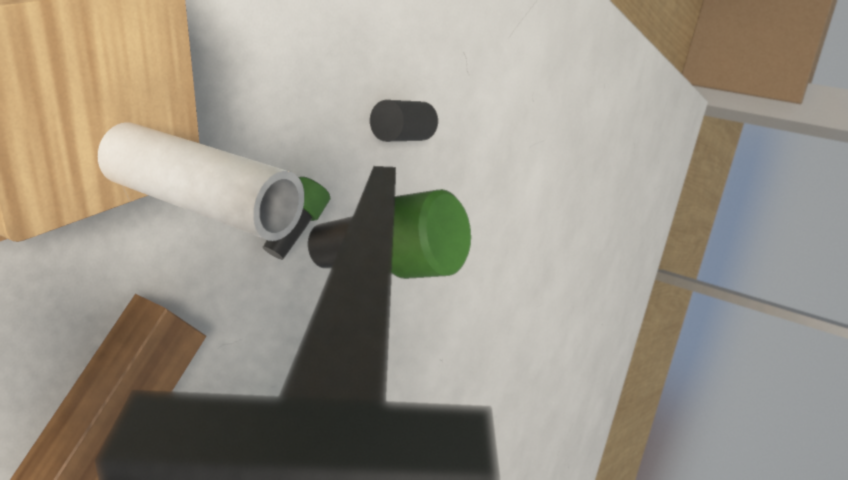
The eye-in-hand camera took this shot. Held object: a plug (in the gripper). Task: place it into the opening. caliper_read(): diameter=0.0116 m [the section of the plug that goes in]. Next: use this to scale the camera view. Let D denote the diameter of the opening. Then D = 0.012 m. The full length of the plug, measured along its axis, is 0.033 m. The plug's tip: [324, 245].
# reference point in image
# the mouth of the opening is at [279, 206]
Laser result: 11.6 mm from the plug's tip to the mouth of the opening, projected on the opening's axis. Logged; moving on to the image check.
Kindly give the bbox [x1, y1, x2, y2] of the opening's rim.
[259, 179, 298, 233]
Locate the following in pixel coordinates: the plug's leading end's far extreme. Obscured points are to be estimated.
[339, 249]
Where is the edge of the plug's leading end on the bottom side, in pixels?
[321, 267]
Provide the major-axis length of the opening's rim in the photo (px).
56
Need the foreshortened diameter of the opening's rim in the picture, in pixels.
37
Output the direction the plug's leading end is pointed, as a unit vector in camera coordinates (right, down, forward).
[-0.79, 0.08, 0.60]
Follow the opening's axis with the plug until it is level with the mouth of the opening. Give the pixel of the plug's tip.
[283, 231]
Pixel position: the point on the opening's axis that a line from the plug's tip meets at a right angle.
[320, 220]
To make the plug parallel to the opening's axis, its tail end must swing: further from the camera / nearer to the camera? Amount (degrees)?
11° further
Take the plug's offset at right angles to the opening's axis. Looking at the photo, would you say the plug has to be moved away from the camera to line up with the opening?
No
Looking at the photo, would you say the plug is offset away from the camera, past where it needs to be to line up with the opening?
Yes
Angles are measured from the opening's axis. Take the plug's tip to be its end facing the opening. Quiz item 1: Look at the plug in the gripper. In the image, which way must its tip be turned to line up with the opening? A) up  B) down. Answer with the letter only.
A
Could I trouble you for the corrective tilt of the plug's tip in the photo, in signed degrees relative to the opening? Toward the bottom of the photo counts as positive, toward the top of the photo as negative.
-19°
